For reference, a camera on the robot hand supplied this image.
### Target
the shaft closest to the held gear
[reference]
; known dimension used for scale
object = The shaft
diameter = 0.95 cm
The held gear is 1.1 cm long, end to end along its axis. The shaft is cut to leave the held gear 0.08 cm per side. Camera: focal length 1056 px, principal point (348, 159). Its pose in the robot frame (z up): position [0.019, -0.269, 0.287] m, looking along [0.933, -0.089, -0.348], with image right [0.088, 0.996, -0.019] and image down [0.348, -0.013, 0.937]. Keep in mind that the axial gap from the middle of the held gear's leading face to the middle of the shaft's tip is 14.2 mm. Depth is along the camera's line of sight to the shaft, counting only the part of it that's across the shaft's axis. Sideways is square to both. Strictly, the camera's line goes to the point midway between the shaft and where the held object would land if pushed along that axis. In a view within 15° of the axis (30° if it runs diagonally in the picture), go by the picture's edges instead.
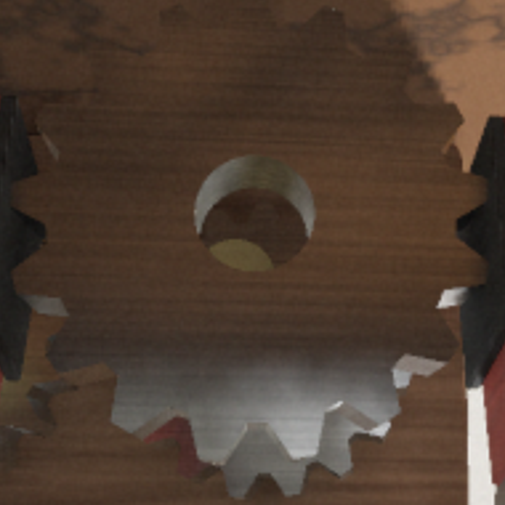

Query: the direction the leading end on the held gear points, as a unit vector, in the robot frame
[0.98, -0.18, -0.05]

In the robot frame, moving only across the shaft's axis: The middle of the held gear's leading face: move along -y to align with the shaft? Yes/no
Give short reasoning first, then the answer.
Move right ≈ -3.7 mm, along [0.07, 0.90, -0.42]
Move to the far side ≈ 1.0 mm, along [-0.03, -0.42, -0.91]
y: -3.7 × 0.9 + 1.0 × -0.42 = -3.8 mm
Answer: yes

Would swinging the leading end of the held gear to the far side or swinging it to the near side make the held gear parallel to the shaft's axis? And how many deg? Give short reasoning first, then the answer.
If it were straight, the held gear would be seen about 17° from end-on
It's seen about 13° from end-on
Its rear end leans 17 - 13 = 4° to the near side, so its leading end points to the far side
Answer: near side, 4°

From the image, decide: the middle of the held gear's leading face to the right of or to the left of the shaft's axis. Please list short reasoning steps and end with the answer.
Leading end at (253, 239), shaft at (233, 278)
Gap along the axis ≈ 14.2 mm
Pushed straight on, it lands at (266, 273)
Its miss has a component of 31.9 px right
Scale that way ≈ 8.72 px/mm
Offset = 31.9 / 8.72 = 3.7 mm
Answer: right

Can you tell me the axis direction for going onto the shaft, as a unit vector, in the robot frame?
[1.00, -0.07, 0.00]
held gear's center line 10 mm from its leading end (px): (254, 215)
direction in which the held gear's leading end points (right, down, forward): [-0.09, 0.30, 0.95]
